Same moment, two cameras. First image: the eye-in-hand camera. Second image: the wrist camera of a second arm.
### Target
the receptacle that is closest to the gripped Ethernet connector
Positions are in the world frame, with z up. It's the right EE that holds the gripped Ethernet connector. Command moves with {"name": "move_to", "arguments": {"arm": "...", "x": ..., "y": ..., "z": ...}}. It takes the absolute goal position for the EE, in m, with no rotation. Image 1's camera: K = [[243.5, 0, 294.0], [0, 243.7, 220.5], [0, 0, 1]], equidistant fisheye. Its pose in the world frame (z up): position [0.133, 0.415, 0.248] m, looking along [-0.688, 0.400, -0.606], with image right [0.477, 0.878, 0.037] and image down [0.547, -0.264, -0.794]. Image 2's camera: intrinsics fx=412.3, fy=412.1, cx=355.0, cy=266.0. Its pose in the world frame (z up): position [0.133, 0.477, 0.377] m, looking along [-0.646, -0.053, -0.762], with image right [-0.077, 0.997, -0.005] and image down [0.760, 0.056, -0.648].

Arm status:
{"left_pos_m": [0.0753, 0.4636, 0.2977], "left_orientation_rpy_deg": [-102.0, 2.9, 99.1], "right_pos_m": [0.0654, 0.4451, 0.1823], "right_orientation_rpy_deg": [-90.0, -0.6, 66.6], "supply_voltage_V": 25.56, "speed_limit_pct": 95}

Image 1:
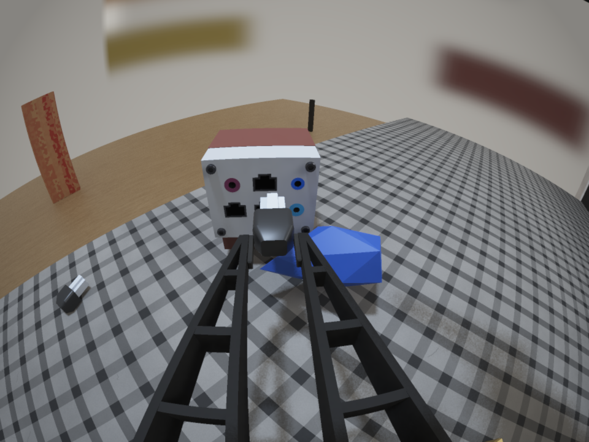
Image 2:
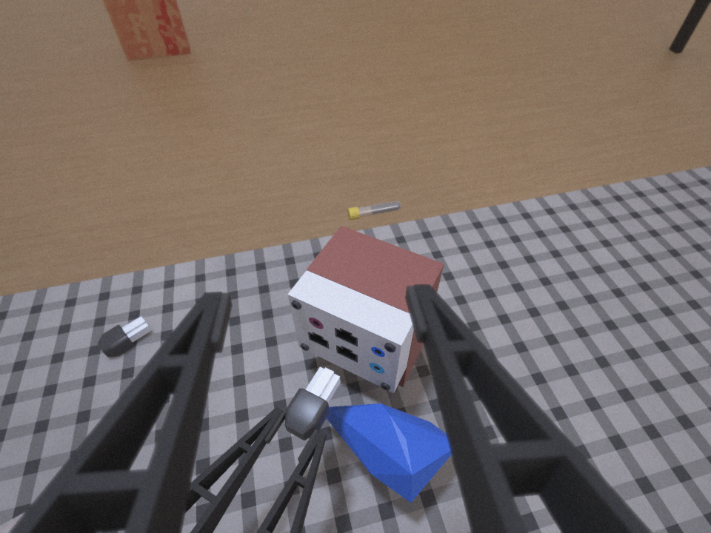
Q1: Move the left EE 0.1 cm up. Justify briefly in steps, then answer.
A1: Now at [0.0753, 0.4636, 0.2977]
Move by [0.0000, 0.0000, 0.0010]
x: 0.0753 + 0.0000 = 0.0753
y: 0.4636 + 0.0000 = 0.4636
z: 0.2977 + 0.0010 = 0.2987
Answer: {"name": "move_to", "arguments": {"arm": "left", "x": 0.0753, "y": 0.4636, "z": 0.2987}}

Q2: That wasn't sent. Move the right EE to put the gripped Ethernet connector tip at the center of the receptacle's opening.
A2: {"name": "move_to", "arguments": {"arm": "right", "x": 0.0414, "y": 0.4509, "z": 0.1793}}
